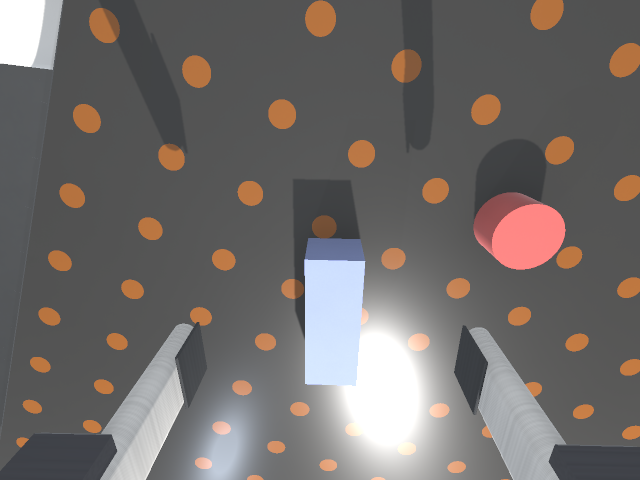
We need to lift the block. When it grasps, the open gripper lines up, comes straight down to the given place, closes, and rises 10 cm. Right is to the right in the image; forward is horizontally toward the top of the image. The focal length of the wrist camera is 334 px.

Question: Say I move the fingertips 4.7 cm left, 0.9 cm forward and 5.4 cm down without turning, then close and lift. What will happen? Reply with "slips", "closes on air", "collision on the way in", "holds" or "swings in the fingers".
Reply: collision on the way in

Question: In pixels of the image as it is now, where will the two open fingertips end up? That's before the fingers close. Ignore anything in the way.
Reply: [151, 262] and [335, 263]

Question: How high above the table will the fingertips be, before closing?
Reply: 1.0 cm

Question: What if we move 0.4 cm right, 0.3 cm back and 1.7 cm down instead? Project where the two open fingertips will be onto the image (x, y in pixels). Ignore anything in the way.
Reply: [226, 325] and [452, 328]

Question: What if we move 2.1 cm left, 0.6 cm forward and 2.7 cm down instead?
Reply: [178, 295] and [392, 297]

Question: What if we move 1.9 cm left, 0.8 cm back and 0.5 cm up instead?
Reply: [154, 370] and [409, 374]

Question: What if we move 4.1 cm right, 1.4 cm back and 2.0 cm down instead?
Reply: [309, 341] and [528, 344]

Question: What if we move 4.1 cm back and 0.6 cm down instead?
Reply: [219, 409] and [439, 413]

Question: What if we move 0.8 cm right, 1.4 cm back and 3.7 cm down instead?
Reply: [247, 318] and [443, 321]

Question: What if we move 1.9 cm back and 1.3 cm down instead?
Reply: [219, 360] and [440, 363]
